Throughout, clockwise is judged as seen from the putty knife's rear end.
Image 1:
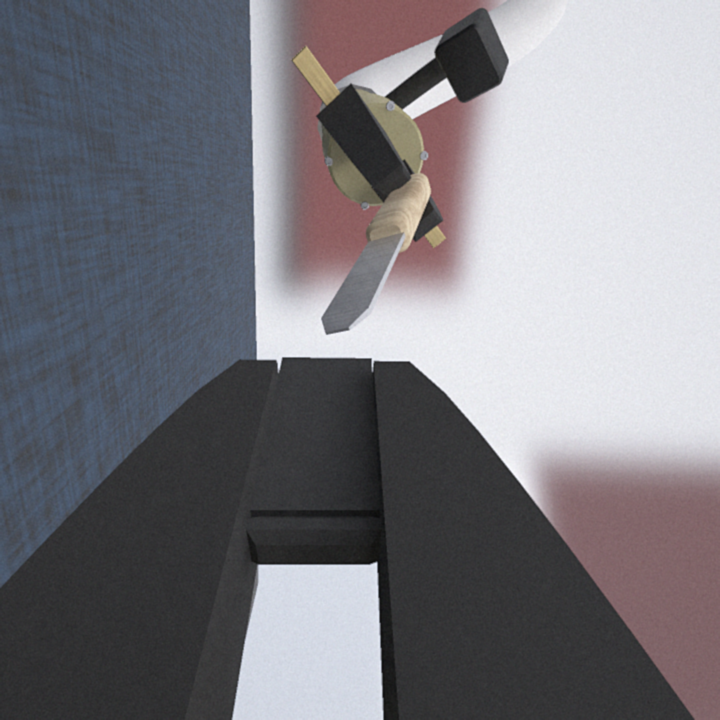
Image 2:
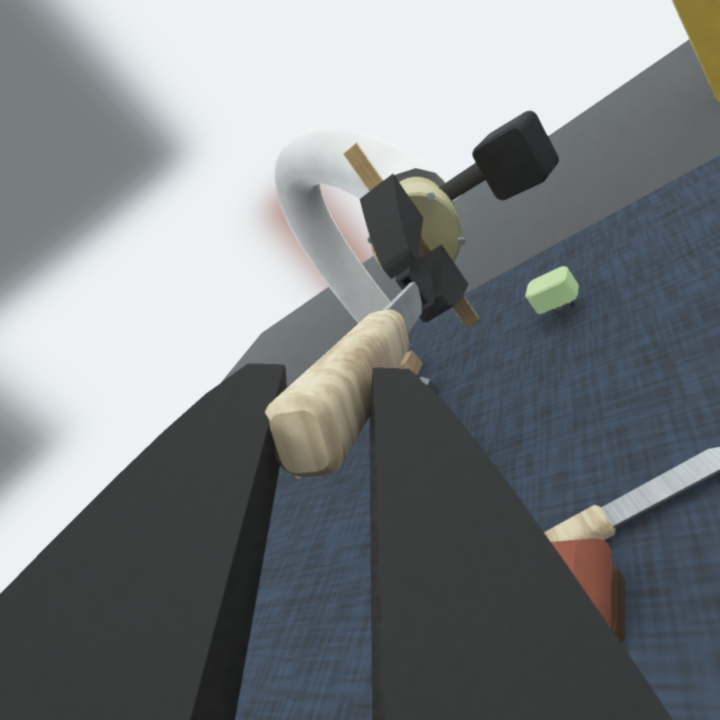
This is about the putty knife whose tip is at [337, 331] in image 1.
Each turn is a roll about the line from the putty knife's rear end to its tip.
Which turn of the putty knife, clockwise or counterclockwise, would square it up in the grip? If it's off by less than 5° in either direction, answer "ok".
Clockwise
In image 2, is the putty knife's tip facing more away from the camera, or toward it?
Away
